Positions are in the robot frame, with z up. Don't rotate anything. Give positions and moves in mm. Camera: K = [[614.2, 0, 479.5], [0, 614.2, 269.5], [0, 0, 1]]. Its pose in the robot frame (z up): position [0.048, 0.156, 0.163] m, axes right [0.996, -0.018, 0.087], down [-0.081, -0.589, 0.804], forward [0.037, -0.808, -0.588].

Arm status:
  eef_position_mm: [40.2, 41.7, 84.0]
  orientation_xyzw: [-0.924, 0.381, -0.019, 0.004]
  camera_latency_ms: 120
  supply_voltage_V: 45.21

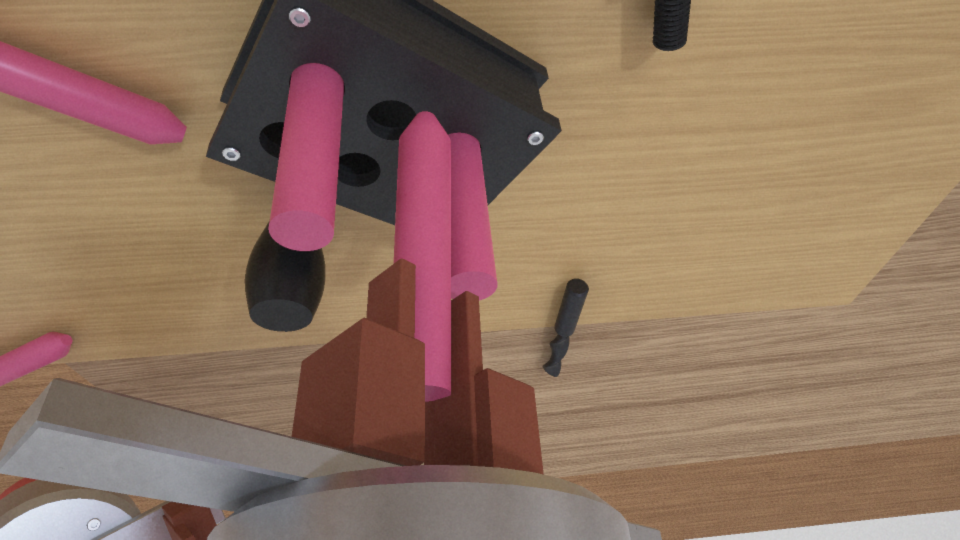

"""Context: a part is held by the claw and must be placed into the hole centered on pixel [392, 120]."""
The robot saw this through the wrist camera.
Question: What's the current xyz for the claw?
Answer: [40.2, 41.7, 84.0]
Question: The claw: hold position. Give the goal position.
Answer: [40.2, 41.7, 84.0]
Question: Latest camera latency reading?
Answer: 120 ms
